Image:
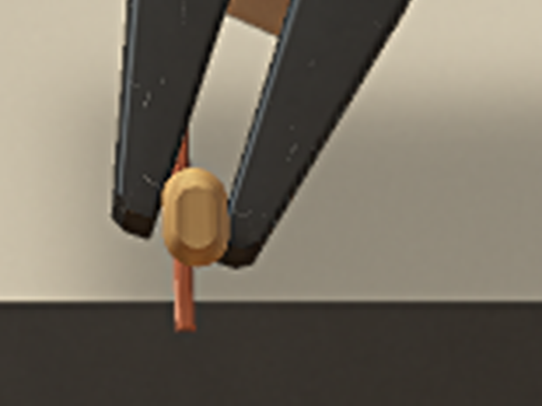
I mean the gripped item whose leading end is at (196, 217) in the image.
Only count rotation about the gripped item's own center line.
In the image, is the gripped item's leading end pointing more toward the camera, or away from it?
Toward
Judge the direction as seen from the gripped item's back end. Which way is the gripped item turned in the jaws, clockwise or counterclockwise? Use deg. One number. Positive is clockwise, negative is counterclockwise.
19
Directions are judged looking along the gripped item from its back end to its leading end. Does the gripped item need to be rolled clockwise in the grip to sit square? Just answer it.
No
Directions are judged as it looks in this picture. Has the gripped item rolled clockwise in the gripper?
No
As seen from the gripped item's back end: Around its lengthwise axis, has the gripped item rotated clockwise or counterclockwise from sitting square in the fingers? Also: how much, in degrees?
Clockwise, 19°
